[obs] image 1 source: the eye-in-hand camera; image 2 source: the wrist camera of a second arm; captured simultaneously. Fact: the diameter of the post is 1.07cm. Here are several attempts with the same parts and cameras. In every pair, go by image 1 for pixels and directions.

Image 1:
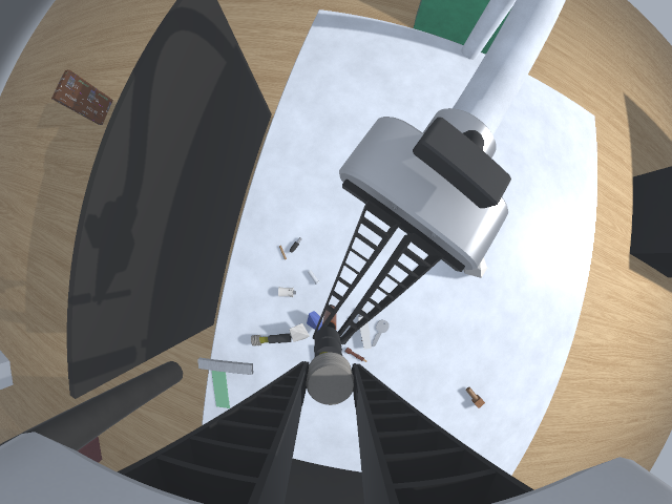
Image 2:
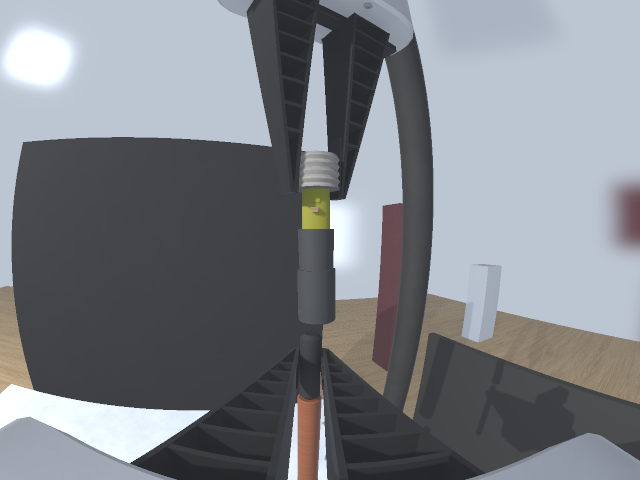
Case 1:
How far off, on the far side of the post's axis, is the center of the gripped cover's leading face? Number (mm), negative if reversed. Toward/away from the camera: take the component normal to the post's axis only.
-4
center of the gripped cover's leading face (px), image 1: x=327, y=338

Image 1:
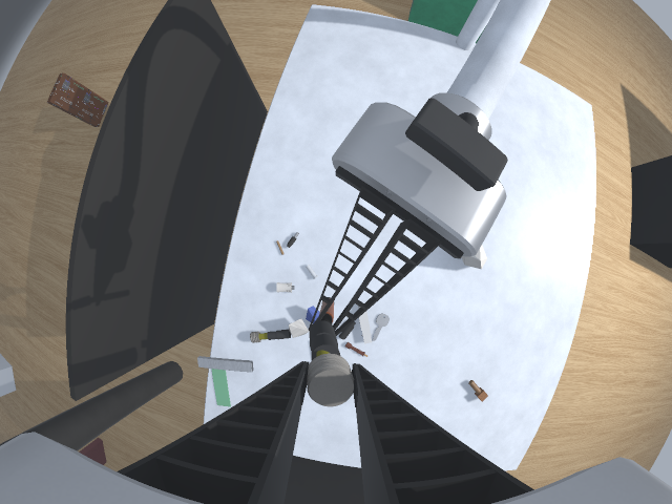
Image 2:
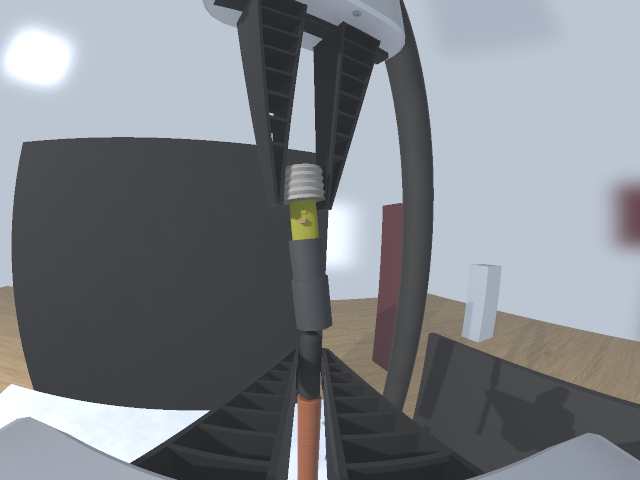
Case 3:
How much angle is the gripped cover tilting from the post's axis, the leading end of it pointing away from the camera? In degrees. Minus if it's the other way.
-3.3
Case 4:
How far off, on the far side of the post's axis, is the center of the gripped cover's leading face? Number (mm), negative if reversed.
0
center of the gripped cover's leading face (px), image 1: x=321, y=332
